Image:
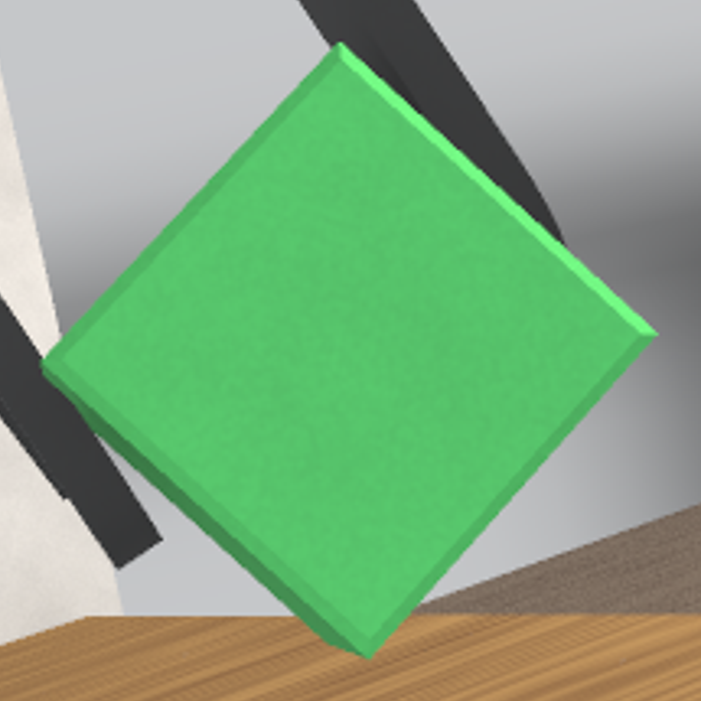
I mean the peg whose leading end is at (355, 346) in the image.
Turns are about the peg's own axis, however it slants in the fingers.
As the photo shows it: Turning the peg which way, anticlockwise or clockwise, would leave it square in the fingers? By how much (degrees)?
clockwise, 14°

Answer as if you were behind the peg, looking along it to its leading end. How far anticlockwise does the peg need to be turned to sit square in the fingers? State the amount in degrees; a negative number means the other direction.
+14

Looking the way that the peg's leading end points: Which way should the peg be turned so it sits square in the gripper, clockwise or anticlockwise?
anticlockwise
